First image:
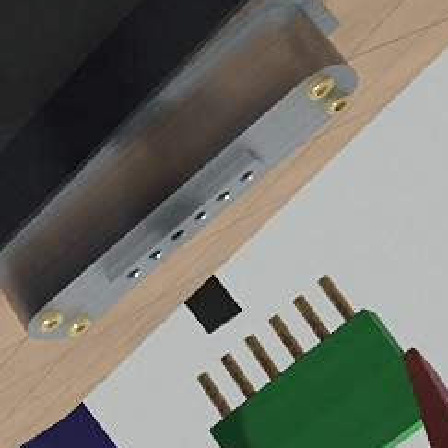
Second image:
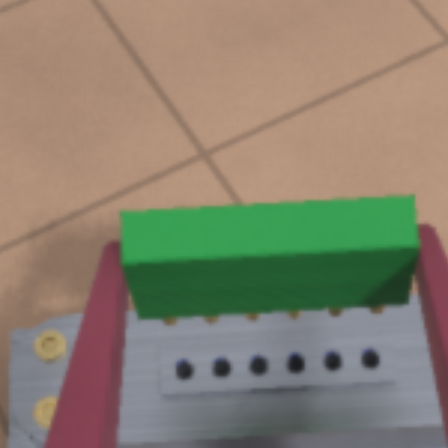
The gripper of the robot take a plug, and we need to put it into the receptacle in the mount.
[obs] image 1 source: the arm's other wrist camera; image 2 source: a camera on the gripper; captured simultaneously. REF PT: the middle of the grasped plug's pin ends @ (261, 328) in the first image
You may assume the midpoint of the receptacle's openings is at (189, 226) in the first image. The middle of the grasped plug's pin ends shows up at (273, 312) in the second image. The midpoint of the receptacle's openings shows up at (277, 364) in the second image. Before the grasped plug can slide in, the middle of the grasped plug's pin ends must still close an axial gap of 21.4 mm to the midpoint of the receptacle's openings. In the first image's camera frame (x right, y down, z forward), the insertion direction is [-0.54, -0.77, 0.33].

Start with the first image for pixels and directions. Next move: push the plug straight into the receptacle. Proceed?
Yes. It's lined up and straight, so slide it straight in.
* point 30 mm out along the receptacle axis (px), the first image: (291, 371)
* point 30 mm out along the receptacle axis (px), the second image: (271, 289)
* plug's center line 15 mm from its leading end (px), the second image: (271, 269)
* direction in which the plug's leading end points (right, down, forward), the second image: [0.02, 0.40, 0.92]
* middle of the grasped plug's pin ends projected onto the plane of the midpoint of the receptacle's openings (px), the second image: (277, 363)
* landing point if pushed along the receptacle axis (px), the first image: (189, 226)
